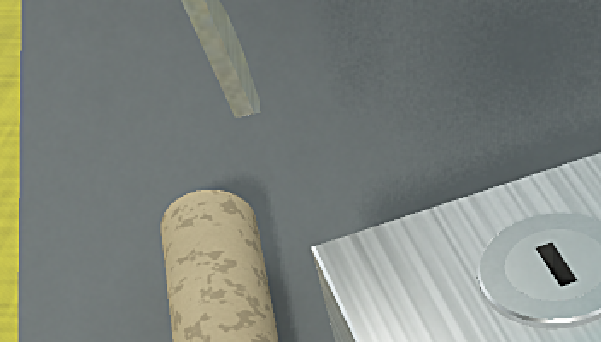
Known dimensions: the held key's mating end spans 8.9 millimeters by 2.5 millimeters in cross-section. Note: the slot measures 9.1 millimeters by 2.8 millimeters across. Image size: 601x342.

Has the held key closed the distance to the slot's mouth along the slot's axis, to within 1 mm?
no
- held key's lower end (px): (250, 107)
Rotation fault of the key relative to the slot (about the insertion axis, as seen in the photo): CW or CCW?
CW
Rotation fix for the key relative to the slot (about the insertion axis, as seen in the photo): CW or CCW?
CCW
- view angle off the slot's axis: 47 degrees
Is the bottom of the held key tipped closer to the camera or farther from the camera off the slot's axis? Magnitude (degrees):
farther, 9 degrees
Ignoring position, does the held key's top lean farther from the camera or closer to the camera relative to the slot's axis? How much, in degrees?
closer, 9 degrees
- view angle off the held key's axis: 48 degrees
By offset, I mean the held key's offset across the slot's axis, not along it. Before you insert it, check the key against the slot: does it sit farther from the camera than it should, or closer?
Farther
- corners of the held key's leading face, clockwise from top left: (240, 102), (258, 98), (260, 112), (241, 116)
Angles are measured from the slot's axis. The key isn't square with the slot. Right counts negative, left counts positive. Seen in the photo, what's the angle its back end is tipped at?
6°
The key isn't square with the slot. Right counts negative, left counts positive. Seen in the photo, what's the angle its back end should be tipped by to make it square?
-6°
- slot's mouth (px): (556, 264)
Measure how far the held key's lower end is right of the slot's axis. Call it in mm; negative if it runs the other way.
-38.0
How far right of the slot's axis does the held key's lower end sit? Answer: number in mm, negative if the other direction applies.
-38.0
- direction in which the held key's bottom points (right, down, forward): [0.13, 0.51, 0.85]
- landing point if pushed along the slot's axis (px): (289, 253)
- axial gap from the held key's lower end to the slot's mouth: 26.2 mm
